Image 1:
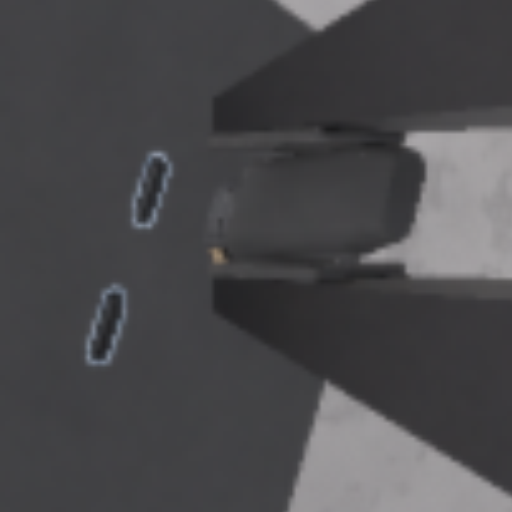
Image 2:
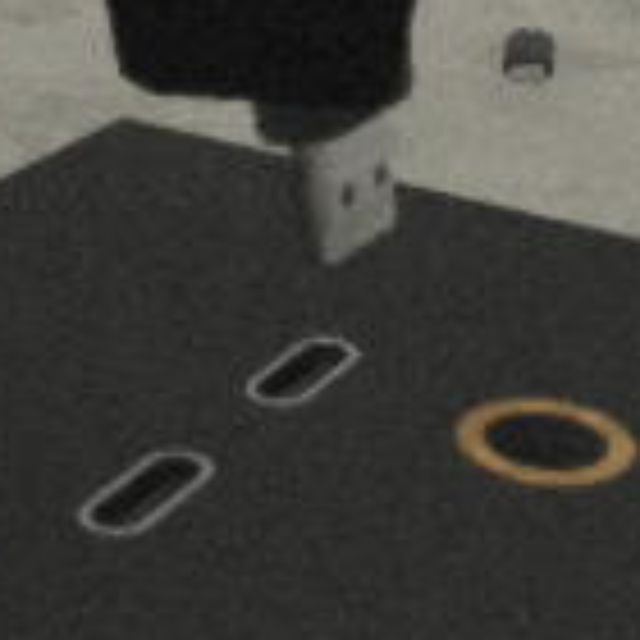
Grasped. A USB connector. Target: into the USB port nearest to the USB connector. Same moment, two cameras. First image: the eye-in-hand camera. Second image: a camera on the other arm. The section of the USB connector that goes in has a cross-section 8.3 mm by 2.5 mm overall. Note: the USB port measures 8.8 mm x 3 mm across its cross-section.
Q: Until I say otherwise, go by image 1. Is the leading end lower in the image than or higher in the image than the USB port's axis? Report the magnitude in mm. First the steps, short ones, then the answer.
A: Leading end at [217, 215], USB port at [150, 190]
Gap along the axis ≈ 9.3 mm
Pushed straight in, it lands at [165, 214]
Its miss has a component of 24.5 px down in the image
Scale that way ≈ 8.3 px/mm
Offset = 24.5 / 8.3 = 3.0 mm
Answer: lower, 3.0 mm

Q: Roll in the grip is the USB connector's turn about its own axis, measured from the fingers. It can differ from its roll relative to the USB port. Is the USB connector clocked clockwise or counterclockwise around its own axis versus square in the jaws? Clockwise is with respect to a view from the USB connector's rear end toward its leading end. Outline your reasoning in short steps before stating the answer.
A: Across its leading end, its midline runs from [206, 248] to [228, 182]
Square in the fingers, that would run from [218, 250] to [216, 179]
So it's rolled about 23° clockwise
Answer: clockwise

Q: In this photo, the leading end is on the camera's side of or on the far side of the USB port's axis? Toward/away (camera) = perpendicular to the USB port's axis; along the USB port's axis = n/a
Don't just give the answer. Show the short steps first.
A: Image 1: leading end at [217, 215], USB port at [150, 190]
Image 2: leading end at [349, 244], USB port at [303, 371]
Let g be the gap along the axis, d the offset away from image 1's camera, and s the offset downward in image 1
s ≈ 2.9 mm
In image 1 it looks 7.7 mm out along the axis: 0.63 g + 0.78 d - 0.01 s = 7.7
In image 2 it looks 7.0 mm out along the axis: 0.9 g - 0.03 d - 0.44 s = 7.0
Solving: g = 9.3 mm, d = 2.4 mm
Answer: far side

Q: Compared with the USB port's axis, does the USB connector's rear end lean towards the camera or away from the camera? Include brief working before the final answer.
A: If it were straight, the USB connector would be seen about 42° from end-on
It's seen about 33° from end-on
Its rear end leans 42 - 33 = 9° towards the camera, so its leading end points away from the camera
Answer: towards
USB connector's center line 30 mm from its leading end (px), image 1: [388, 196]
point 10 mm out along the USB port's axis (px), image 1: [206, 189]
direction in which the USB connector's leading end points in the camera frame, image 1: [-0.44, 0.07, 0.90]
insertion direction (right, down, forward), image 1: [-0.59, 0.01, 0.81]
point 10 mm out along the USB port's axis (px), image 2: [313, 209]
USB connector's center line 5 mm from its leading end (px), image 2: [340, 153]
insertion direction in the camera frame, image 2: [-0.03, 0.81, 0.59]
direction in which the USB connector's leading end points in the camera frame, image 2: [0.13, 0.85, 0.51]
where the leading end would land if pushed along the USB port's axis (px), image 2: [338, 397]
